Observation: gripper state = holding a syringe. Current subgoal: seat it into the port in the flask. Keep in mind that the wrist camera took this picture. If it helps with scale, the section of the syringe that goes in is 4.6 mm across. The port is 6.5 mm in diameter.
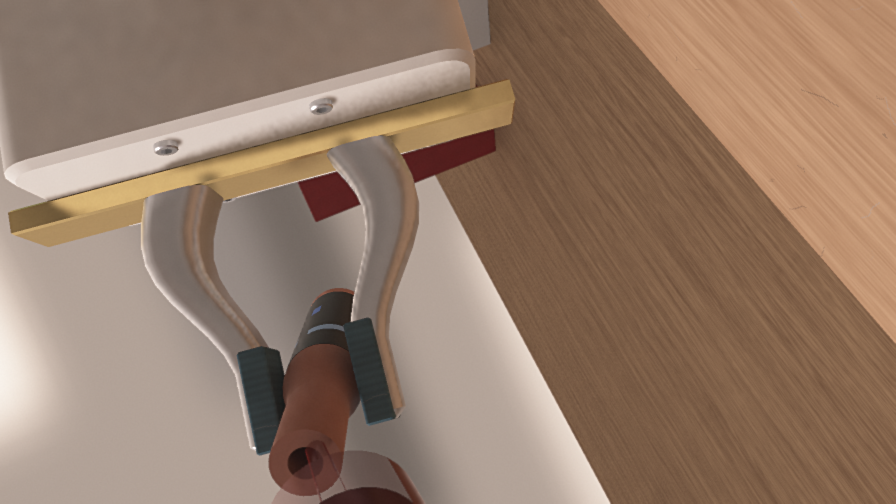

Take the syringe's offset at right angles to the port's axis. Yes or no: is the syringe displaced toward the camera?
Yes
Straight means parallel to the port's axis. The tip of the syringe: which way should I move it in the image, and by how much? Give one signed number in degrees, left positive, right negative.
-15°
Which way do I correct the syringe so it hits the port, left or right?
left
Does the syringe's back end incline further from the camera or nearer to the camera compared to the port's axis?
Nearer
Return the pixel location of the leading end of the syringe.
[315, 449]
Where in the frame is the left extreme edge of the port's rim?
[287, 460]
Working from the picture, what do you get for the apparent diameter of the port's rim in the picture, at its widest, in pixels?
36
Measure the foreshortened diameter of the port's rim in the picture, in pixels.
32
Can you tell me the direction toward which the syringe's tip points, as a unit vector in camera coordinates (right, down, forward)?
[-0.34, -0.20, 0.92]
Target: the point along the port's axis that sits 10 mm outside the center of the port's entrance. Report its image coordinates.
[298, 493]
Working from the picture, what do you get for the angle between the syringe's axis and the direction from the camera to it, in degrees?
29
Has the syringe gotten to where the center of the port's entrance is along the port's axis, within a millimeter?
Yes
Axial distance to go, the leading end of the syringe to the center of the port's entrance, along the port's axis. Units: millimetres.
0.6 mm
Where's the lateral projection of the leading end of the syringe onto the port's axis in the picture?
[305, 465]
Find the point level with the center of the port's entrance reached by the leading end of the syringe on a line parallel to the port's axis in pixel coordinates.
[316, 448]
